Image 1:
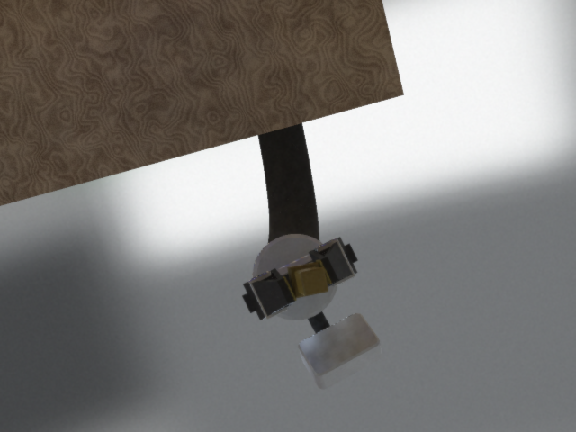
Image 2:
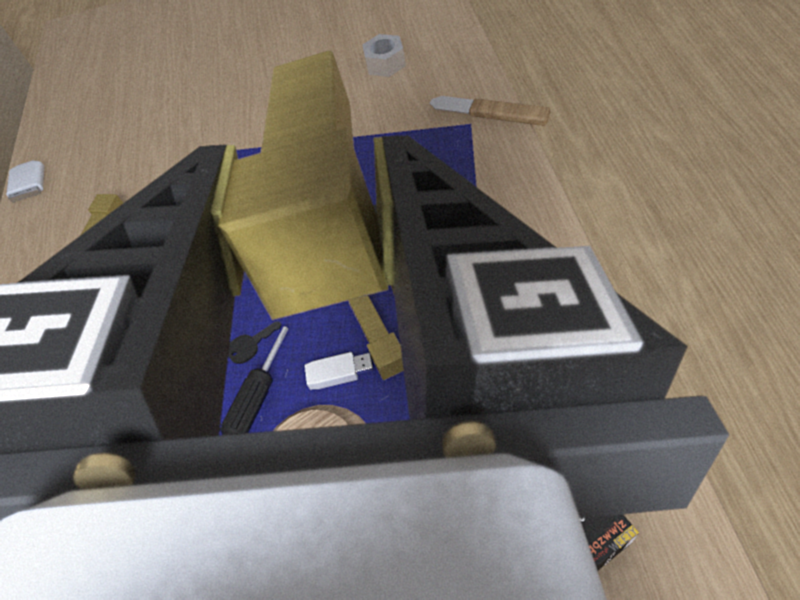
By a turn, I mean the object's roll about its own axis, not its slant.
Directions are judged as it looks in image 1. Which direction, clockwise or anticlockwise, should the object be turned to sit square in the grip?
anticlockwise
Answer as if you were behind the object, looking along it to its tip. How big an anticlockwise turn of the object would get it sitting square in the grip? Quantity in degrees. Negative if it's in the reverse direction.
-14.1
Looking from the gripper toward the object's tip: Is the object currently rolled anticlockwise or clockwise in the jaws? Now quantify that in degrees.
anticlockwise, 14.1°
